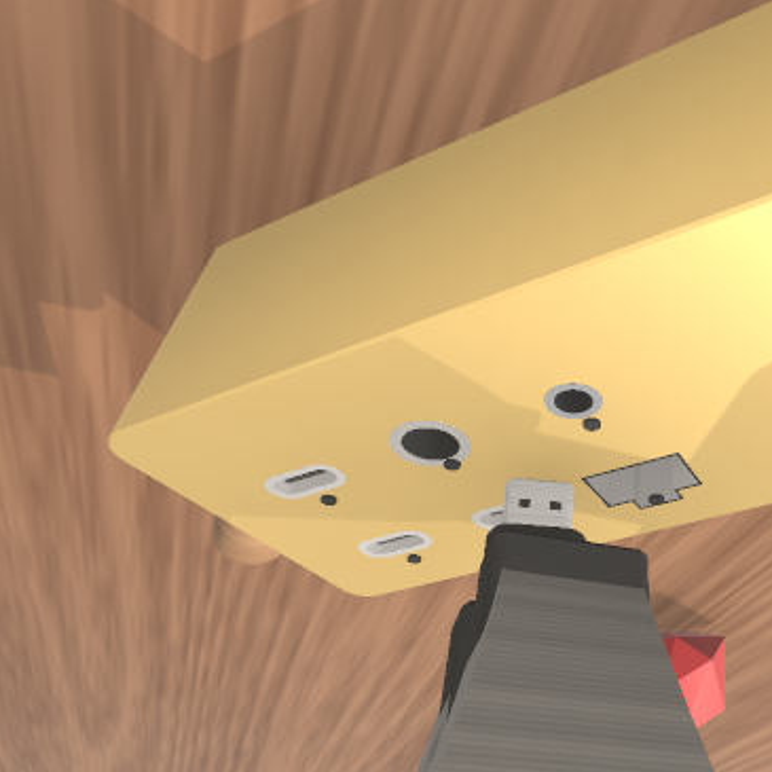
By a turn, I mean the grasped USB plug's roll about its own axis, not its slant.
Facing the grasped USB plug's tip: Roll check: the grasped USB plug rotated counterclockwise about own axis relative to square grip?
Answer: No
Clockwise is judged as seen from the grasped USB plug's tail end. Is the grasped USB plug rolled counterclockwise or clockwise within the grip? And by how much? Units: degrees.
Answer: 8° counterclockwise
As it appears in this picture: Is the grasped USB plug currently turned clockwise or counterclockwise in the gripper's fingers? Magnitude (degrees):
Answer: 8° counterclockwise
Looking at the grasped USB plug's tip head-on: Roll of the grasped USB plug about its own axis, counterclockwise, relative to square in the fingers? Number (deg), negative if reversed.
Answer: -8
